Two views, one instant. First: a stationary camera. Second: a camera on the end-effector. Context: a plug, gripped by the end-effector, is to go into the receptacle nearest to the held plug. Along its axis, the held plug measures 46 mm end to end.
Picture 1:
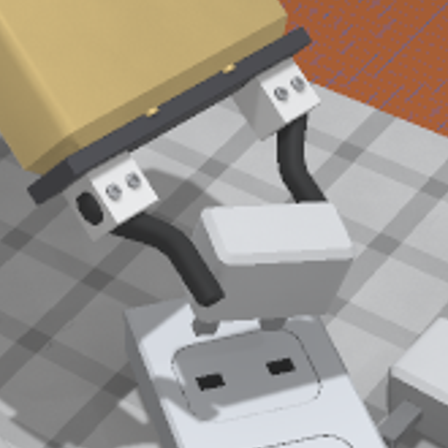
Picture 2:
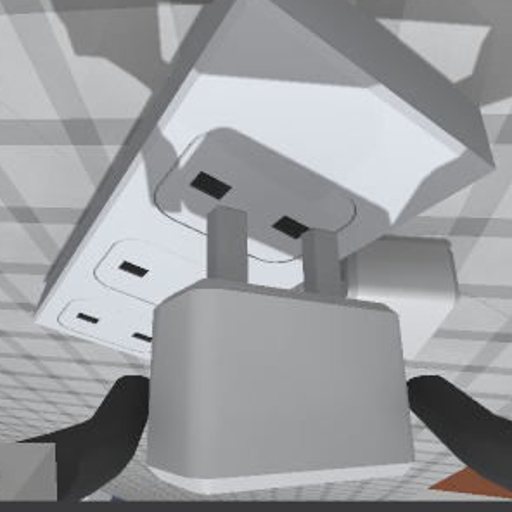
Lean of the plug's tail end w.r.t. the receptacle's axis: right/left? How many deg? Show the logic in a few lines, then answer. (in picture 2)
Tip at (275,222)
30 mm back along its center line: (281,377)
If it were straight, that would be at (263,366)
The difference has a component of 21.4 px right
At about 5.91 px/mm, that's 21.4 / 5.91 = 3.6 mm
Its tail end leans asin(3.6 / 30) = 7° that way, so its tip points left
So: Right, 7°
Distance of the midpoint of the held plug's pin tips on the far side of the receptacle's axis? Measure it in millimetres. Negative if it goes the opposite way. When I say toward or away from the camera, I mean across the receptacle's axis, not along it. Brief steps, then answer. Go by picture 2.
Picture 2: tip at (275,222), receptacle at (252,207)
Picture 1: tip at (236,328), receptacle at (245,374)
Let g be the gap along the axis, d the offset away from picture 2's camera, and s the offset to the right in picture 2
s ≈ 5.1 mm
In picture 2 it looks 2.2 mm out along the axis: 0.76 g + 0.64 d - 0.02 s = 2.2
In picture 1 it looks 13.2 mm out along the axis: 0.69 g - 0.46 d + 0.56 s = 13.2
Solving: g = 9.7 mm, d = -7.9 mm
So: -7.9
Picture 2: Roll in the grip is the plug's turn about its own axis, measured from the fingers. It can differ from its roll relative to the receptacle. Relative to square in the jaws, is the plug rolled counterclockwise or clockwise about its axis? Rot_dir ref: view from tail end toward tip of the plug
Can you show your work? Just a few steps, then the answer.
Across its tip, its midline runs from (212,207) to (330,234)
Square in the fingers, that would run from (204,222) to (347,222)
So it's rolled about 29° clockwise
So: Clockwise
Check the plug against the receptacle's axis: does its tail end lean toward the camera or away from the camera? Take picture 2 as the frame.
Away
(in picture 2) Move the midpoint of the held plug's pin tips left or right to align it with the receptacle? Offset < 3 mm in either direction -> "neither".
Left
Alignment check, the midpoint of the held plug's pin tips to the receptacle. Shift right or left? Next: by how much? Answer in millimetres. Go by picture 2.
Left, 5.1 mm
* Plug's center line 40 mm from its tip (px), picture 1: (275,241)
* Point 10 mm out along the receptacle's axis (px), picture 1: (245,350)
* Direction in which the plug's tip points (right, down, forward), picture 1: [-0.20, 0.75, 0.63]
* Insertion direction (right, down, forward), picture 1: [0.07, 0.83, 0.55]
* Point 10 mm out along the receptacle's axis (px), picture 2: (248,243)
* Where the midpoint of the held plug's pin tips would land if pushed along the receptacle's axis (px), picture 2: (278,185)
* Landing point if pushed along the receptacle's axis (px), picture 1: (236,352)
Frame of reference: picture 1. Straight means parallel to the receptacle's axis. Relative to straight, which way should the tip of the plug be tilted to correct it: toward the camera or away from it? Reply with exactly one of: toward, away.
toward
